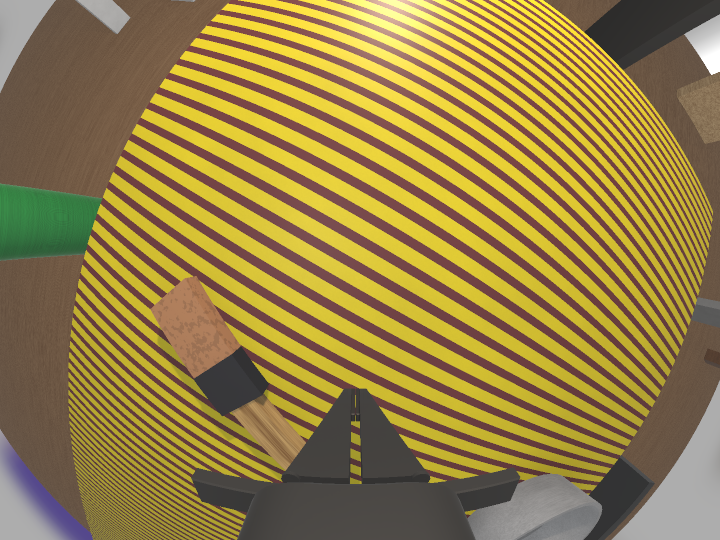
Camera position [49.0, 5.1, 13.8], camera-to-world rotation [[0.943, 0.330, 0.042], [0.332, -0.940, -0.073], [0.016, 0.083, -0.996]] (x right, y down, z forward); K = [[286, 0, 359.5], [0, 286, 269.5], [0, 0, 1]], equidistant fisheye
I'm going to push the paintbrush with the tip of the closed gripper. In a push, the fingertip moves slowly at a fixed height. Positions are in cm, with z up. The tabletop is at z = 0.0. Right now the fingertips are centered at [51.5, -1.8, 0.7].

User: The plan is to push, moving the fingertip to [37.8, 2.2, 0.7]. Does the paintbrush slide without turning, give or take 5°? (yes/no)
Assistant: yes
